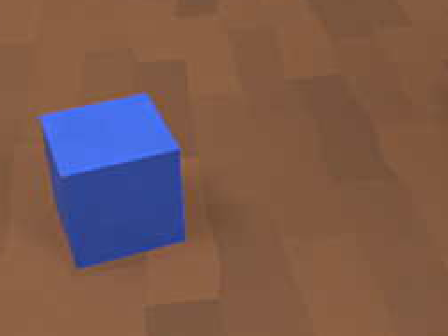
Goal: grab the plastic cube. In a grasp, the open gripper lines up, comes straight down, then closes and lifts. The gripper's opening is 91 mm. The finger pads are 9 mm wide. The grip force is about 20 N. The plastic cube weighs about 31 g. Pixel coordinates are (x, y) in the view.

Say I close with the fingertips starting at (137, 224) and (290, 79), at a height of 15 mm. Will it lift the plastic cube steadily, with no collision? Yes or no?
No
